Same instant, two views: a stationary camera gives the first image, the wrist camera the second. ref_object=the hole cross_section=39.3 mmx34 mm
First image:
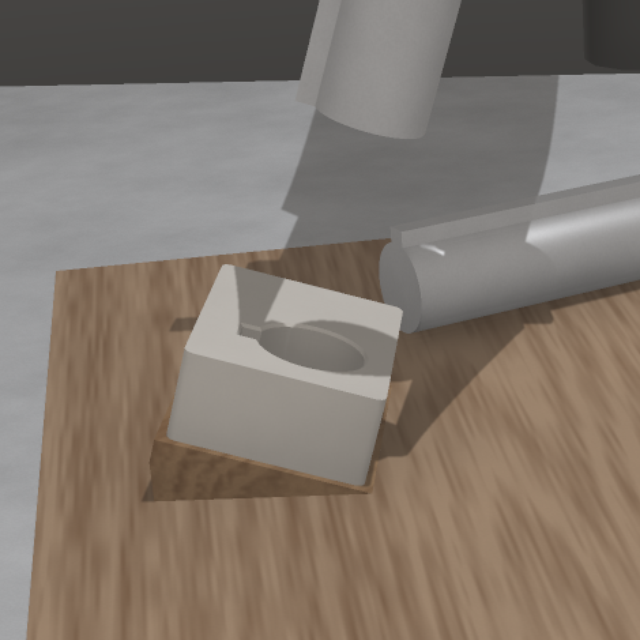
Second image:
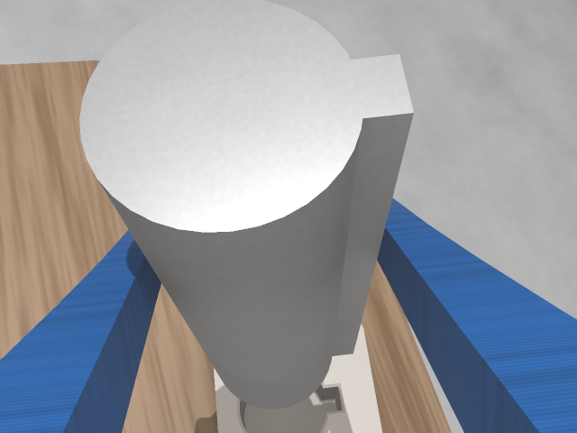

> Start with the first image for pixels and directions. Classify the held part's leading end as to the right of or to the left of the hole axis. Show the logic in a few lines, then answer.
Tip at (369, 118), hole at (311, 346)
Gap along the axis ≈ 74.9 mm
Pushed straight in, it lands at (314, 350)
Its miss has a component of 3.1 px to the right
Scale that way ≈ 3.25 px/mm
Offset = 3.1 / 3.25 = 1.0 mm
Answer: right
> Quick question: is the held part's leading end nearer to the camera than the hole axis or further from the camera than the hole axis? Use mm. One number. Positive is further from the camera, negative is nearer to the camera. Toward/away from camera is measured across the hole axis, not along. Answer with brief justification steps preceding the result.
Tip at (369, 118), hole at (311, 346)
Gap along the axis ≈ 74.9 mm
Pushed straight in, it lands at (314, 350)
Its miss has a component of 2.8 px nearer to the camera
Scale that way ≈ 1.16 px/mm
Offset = 2.8 / 1.16 = 2.4 mm
Answer: -2.4
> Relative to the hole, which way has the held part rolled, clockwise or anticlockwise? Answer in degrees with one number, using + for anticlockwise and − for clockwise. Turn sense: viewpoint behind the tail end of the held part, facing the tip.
-1
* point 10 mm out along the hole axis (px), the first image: (318, 317)
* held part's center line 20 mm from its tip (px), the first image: (387, 52)
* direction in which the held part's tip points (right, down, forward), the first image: [-0.27, 0.88, 0.40]
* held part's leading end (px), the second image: (273, 347)
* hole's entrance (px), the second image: (283, 405)
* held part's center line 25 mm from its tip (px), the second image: (267, 322)
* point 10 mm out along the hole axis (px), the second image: (282, 400)
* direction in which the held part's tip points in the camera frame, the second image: [0.03, 0.44, 0.90]
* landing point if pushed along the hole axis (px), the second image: (279, 399)
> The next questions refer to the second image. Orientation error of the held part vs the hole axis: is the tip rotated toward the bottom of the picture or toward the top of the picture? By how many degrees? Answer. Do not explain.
1° up
